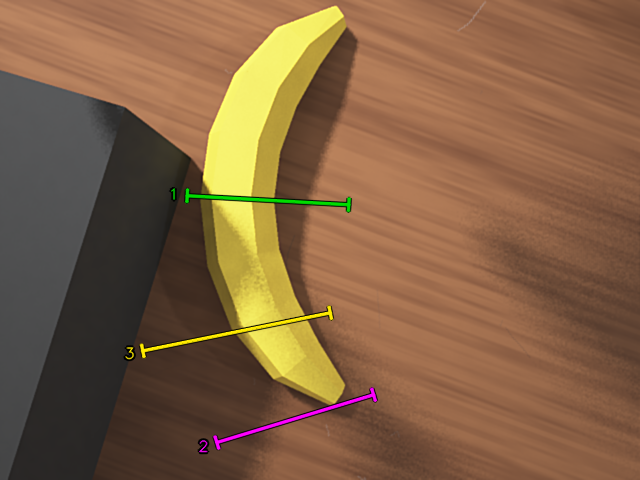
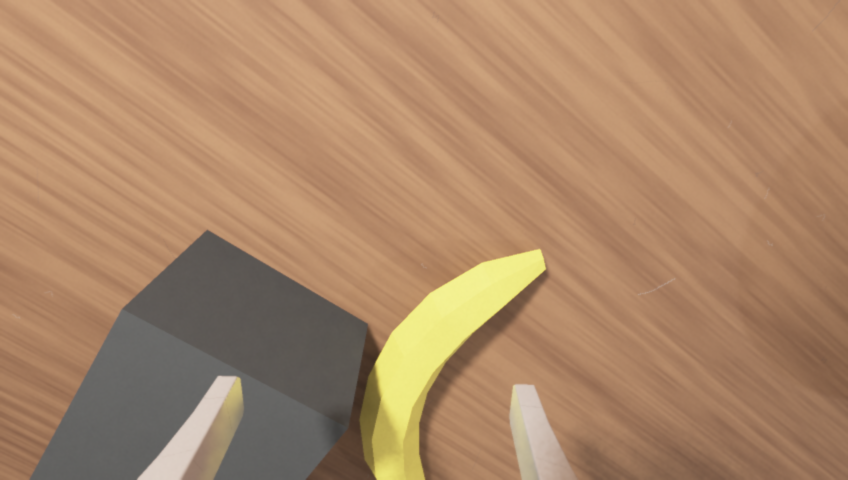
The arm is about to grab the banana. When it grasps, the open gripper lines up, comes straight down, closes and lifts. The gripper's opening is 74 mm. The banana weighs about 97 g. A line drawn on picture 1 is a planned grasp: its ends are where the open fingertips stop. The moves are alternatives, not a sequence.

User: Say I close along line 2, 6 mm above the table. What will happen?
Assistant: It slips out as the fingers close.

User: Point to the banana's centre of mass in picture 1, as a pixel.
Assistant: (262, 200)

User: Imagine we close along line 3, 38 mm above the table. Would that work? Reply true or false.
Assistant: false
